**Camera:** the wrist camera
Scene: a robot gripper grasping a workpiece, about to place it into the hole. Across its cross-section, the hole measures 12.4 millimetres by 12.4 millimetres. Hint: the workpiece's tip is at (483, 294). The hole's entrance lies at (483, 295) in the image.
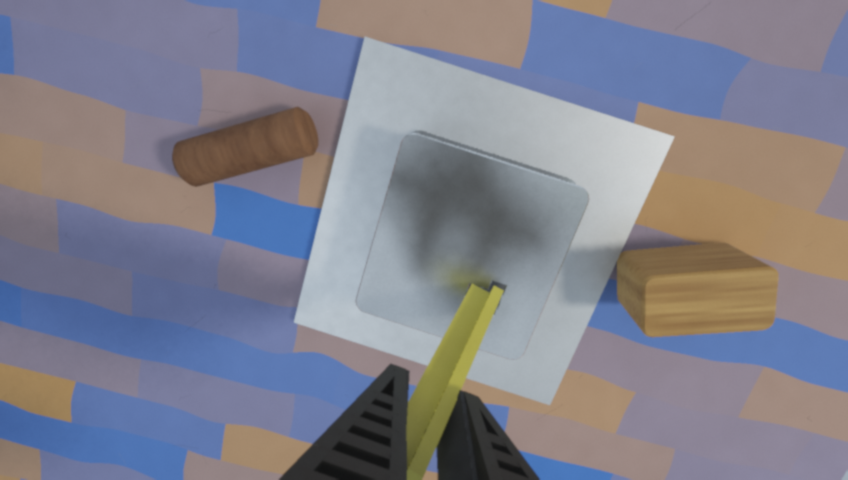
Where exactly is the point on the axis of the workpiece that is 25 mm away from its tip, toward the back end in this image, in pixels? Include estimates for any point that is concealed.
(462, 338)
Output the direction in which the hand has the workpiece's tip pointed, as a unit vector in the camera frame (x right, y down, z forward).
[0.38, -0.47, 0.80]
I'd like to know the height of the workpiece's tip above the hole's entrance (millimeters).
1.7
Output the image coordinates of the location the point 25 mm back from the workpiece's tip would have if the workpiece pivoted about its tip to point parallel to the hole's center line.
(486, 325)
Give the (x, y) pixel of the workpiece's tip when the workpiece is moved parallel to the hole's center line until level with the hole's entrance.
(483, 292)
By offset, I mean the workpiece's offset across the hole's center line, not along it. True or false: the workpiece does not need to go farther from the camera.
False
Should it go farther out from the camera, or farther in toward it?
Farther out from the camera, 1.3 mm.
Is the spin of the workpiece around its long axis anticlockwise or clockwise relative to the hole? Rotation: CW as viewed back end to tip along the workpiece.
clockwise
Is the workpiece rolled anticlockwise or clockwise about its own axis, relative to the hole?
clockwise
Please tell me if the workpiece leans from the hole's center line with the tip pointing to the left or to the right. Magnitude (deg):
18.4° right
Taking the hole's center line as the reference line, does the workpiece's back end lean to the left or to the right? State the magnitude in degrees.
18.4° left
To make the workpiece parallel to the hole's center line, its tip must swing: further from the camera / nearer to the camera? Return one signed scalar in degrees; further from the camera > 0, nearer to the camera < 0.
+11.6
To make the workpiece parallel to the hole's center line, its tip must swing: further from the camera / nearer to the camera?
further
